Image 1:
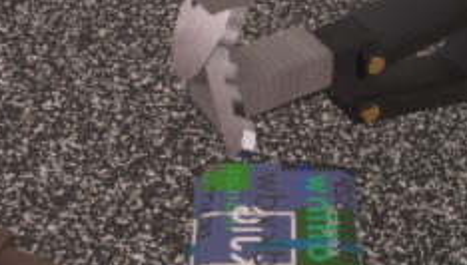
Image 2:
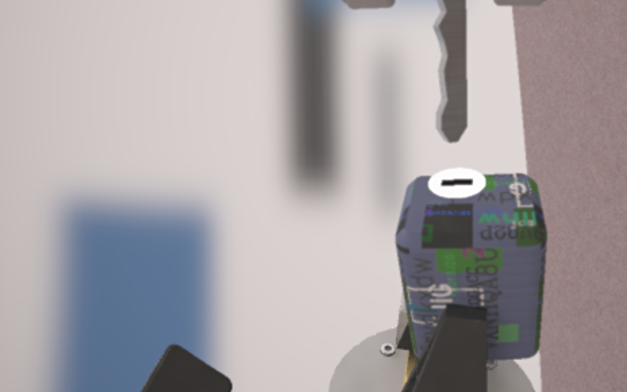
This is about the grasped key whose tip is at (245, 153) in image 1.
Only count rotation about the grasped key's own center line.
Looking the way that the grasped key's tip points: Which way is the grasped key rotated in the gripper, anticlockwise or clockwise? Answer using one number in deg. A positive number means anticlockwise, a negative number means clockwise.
31
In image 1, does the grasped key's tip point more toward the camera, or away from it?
Toward
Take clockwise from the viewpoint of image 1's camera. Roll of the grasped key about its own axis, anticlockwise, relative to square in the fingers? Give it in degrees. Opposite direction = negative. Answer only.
-31
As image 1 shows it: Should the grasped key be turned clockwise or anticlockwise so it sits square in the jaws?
Anticlockwise
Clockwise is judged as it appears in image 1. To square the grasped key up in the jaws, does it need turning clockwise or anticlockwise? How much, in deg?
31° anticlockwise
